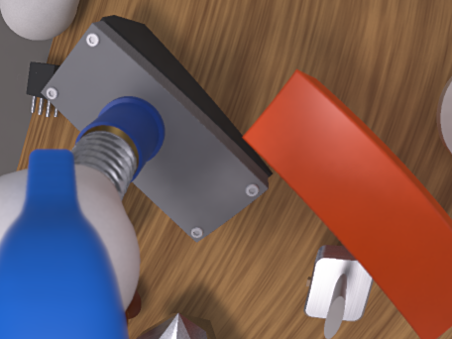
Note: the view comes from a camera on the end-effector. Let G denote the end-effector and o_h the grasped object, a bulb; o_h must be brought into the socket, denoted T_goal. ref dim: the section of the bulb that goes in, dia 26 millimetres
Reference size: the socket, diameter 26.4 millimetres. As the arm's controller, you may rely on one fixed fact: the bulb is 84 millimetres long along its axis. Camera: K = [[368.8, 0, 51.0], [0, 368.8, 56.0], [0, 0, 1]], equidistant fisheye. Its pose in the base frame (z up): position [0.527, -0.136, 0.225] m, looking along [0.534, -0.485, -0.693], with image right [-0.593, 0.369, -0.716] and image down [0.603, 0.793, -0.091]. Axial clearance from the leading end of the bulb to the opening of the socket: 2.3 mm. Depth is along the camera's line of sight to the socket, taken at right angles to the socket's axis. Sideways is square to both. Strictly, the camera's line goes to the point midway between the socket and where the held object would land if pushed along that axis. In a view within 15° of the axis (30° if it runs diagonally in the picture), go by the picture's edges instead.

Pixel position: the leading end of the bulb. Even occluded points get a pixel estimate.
[105, 158]
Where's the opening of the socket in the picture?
[107, 155]
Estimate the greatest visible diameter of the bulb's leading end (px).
59 px
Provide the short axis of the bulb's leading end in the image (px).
48 px
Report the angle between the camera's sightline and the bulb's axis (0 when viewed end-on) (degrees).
36 deg
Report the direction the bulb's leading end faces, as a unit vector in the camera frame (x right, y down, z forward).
[0.41, -0.28, 0.87]
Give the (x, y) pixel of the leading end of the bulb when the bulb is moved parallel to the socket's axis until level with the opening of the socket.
[107, 156]
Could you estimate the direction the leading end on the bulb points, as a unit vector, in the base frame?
[0.05, -0.49, -0.87]
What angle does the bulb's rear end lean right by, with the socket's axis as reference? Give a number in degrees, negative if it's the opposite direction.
+8
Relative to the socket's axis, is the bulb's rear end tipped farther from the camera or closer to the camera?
Farther
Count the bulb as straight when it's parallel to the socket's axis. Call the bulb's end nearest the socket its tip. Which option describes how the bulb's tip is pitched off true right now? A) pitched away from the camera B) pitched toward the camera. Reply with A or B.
B
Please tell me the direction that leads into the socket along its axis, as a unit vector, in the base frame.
[0.06, -0.36, -0.93]
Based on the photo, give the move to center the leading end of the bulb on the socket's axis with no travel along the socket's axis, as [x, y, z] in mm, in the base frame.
[0.1, -0.1, 0.0]
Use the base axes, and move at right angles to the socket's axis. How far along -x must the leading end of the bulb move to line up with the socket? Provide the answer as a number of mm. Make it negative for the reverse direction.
-0.1
